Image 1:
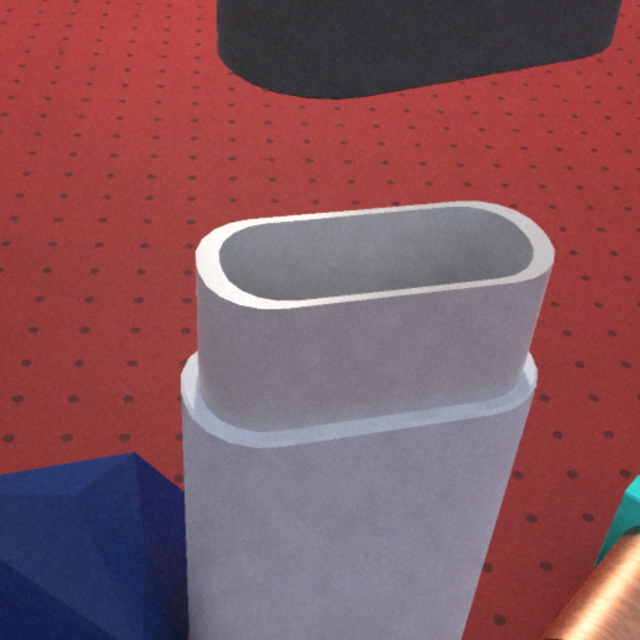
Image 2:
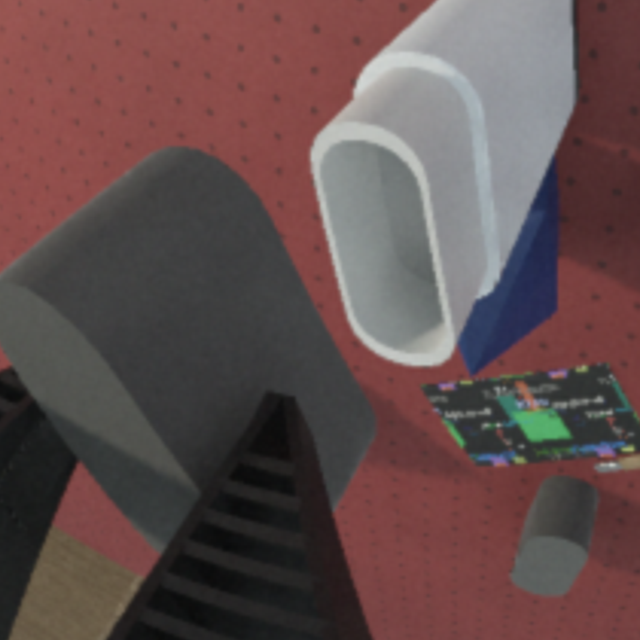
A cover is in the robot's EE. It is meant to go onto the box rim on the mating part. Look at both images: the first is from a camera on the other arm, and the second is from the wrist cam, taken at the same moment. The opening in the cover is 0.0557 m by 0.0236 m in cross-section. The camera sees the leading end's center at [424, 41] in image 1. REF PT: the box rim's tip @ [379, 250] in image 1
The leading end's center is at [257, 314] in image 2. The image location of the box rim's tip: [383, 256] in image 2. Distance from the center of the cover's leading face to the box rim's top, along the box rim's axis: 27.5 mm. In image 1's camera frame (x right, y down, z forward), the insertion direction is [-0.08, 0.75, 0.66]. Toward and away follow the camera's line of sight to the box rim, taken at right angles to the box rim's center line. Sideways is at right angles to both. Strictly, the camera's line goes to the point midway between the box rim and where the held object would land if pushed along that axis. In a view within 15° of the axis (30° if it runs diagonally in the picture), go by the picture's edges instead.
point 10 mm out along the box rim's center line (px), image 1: [387, 191]
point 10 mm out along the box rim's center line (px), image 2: [362, 290]
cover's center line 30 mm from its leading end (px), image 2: [150, 447]
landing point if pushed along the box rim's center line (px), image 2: [330, 220]
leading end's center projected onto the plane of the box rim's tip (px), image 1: [399, 211]

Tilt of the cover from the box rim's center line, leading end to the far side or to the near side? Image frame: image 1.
near side

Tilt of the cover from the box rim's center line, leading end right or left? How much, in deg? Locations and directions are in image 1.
right, 1 deg

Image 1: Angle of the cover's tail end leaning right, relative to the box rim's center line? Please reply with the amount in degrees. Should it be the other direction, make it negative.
-1

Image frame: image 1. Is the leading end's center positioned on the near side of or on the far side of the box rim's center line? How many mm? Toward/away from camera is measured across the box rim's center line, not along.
far side, 11.4 mm

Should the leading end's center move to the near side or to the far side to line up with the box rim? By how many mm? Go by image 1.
near side, 11.4 mm

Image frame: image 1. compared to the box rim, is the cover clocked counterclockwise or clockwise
counterclockwise

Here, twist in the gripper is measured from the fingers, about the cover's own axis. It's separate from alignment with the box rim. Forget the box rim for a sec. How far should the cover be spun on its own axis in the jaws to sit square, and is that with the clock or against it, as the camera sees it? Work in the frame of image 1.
13 degrees with the clock

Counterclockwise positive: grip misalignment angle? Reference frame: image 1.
+13°

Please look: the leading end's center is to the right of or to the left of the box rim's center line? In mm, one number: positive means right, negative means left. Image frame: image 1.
2.1
